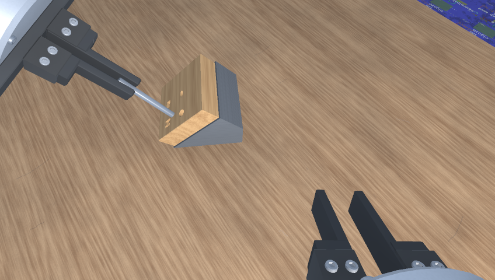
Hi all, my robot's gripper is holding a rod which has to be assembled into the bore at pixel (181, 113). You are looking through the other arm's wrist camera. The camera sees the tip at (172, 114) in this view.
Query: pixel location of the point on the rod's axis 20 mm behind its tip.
(151, 101)
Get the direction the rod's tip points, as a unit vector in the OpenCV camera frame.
[0.61, 0.46, 0.64]
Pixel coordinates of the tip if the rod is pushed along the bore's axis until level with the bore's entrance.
(173, 115)
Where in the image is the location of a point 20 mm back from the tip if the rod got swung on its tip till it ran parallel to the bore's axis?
(149, 105)
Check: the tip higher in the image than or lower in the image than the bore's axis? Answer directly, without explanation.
Lower
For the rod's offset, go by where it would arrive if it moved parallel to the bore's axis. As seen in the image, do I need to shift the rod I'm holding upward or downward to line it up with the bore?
upward
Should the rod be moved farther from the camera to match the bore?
No
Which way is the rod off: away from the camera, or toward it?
away
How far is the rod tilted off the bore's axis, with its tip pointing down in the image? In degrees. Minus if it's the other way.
10
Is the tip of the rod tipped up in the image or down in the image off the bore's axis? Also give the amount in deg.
Down, 10°
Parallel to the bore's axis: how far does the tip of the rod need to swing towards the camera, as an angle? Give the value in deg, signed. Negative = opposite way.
-3
